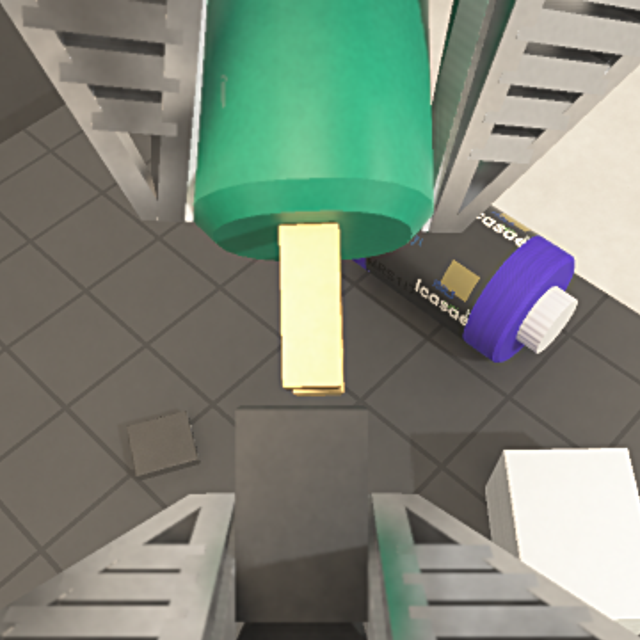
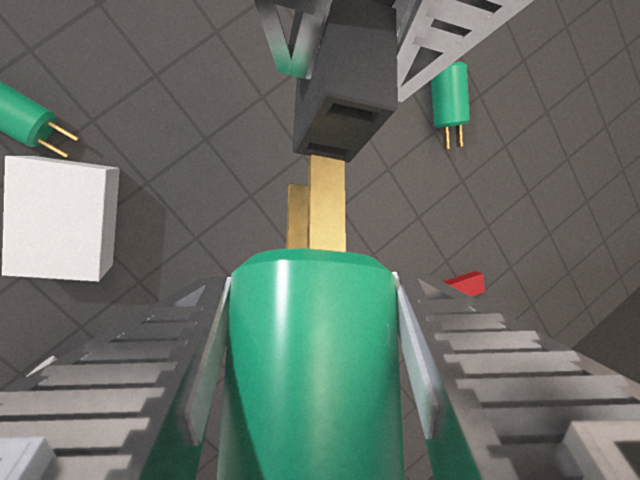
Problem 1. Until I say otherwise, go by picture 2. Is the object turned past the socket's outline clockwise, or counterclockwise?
clockwise
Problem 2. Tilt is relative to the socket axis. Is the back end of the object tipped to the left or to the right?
right
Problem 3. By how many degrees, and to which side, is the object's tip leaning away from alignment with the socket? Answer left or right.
2 degrees, left
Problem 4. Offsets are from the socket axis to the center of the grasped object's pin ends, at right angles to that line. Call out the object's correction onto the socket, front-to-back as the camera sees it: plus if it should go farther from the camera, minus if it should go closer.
-9.6 mm
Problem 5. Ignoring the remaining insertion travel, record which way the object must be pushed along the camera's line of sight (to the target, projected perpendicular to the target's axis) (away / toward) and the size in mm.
Toward, 9.6 mm
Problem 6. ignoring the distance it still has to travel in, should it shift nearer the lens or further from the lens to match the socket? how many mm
nearer the lens, 9.6 mm
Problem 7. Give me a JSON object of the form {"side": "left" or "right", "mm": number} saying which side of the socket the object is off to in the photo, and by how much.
{"side": "left", "mm": 4.3}
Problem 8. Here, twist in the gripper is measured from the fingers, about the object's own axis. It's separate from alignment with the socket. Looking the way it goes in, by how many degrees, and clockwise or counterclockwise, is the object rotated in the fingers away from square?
It's rotated 21° clockwise away from square.
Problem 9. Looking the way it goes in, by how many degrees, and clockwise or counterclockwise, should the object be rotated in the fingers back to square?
It should be rotated 21° counterclockwise back to square.
